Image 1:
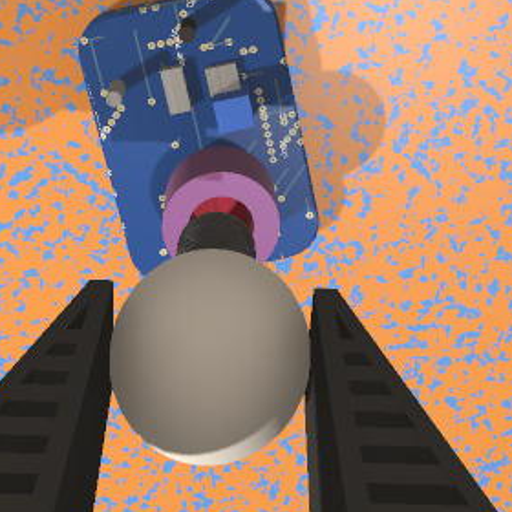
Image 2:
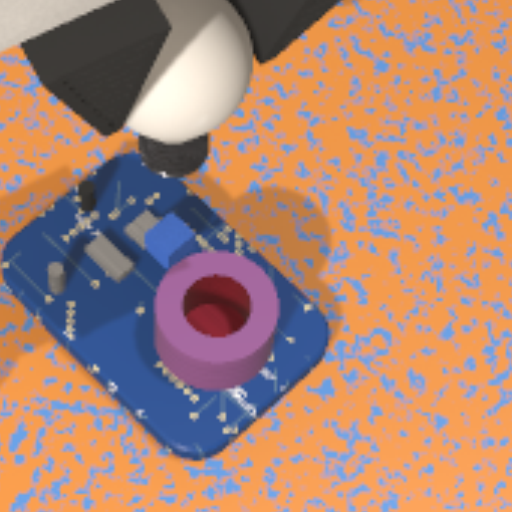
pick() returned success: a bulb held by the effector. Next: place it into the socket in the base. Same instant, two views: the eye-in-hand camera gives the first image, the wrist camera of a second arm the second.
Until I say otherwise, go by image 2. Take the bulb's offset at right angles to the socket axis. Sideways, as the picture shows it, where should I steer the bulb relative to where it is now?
Further right

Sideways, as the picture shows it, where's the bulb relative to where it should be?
Too far left

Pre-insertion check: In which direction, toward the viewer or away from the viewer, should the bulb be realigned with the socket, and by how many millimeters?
Toward the viewer, 13.1 mm

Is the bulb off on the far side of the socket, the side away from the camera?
Yes
